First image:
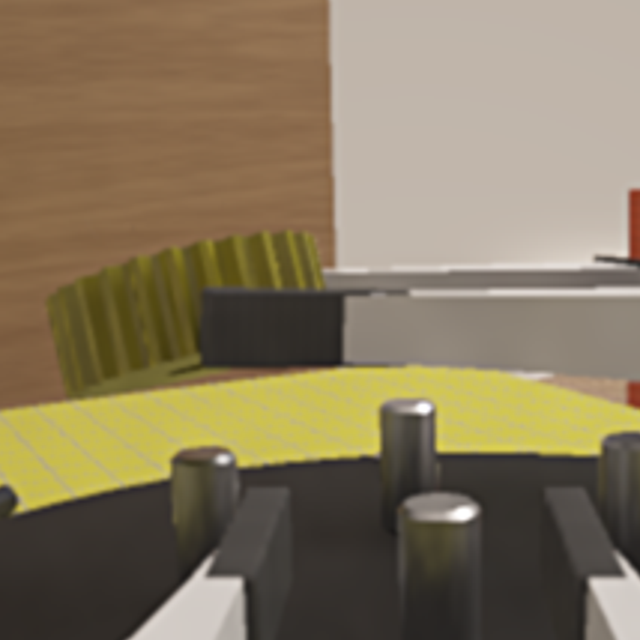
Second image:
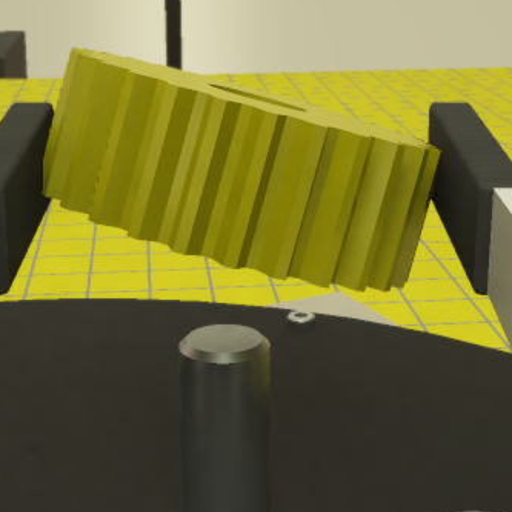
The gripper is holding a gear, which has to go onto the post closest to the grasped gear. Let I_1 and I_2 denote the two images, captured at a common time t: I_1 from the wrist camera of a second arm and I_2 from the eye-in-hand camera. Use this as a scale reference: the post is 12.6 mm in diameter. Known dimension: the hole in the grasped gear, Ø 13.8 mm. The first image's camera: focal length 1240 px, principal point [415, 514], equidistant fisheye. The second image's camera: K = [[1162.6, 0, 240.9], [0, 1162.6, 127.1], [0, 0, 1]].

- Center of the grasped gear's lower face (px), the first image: [202, 366]
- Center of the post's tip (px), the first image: [202, 452]
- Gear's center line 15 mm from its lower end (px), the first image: [184, 287]
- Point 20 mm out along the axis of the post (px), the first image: [196, 345]
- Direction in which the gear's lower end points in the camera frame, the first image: [0.23, 0.97, 0.07]
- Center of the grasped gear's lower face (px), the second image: [222, 227]
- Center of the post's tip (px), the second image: [224, 338]
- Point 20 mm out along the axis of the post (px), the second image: [222, 197]
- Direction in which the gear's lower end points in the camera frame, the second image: [-0.26, 0.96, 0.08]
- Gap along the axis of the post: 16.1 mm
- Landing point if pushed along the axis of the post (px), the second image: [224, 340]
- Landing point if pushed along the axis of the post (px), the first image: [207, 451]
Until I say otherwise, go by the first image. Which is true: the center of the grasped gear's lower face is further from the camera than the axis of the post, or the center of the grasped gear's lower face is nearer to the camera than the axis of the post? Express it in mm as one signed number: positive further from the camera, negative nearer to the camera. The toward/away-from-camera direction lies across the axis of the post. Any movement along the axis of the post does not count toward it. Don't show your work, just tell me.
+0.2
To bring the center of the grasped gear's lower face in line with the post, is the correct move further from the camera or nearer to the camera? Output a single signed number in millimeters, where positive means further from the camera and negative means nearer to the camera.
-0.2
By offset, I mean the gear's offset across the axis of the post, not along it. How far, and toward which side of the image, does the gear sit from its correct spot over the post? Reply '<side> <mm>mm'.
right 0.9mm
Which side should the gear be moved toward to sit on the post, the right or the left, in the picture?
left
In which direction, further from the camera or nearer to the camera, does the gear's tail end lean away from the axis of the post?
Further
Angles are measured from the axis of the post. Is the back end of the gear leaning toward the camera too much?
No
